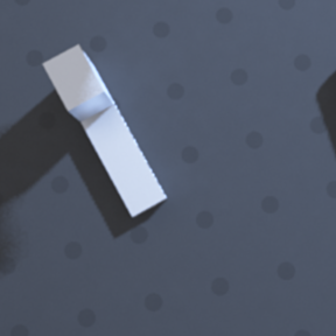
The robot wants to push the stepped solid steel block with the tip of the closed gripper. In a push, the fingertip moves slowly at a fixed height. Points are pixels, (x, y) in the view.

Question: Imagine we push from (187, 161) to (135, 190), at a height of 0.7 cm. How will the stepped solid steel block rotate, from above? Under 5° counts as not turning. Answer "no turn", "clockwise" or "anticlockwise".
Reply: clockwise
